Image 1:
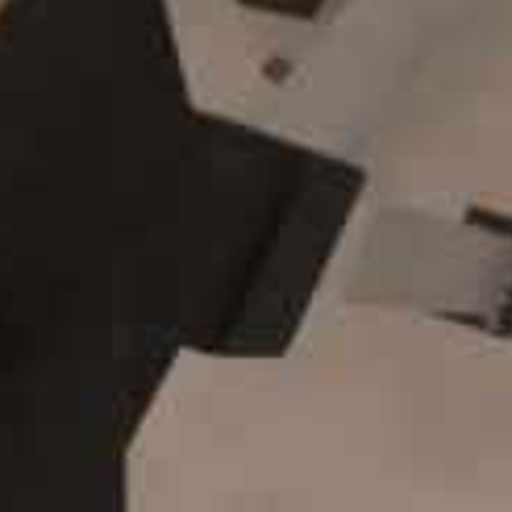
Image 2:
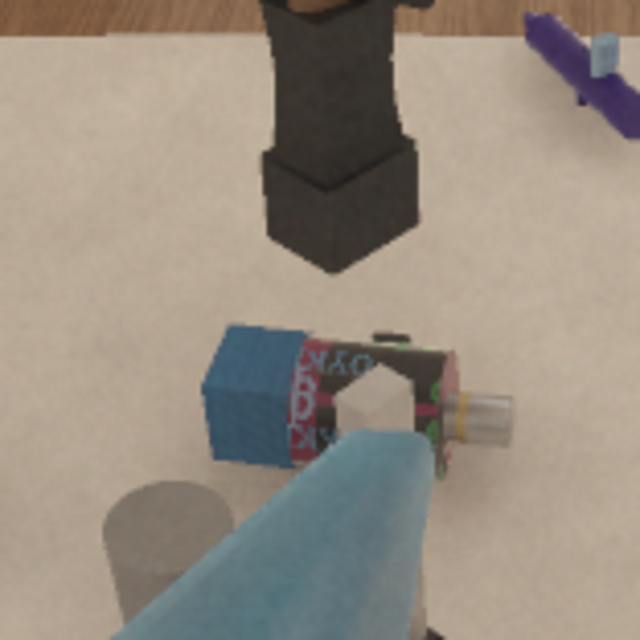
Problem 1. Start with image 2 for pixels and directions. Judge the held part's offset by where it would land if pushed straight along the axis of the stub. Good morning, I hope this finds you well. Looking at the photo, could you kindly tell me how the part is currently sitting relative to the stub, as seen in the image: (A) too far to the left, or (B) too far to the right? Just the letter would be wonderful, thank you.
A
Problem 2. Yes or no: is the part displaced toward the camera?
No
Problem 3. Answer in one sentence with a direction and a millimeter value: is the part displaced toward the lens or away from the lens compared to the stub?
It is displaced 1.9 mm away from the lens.
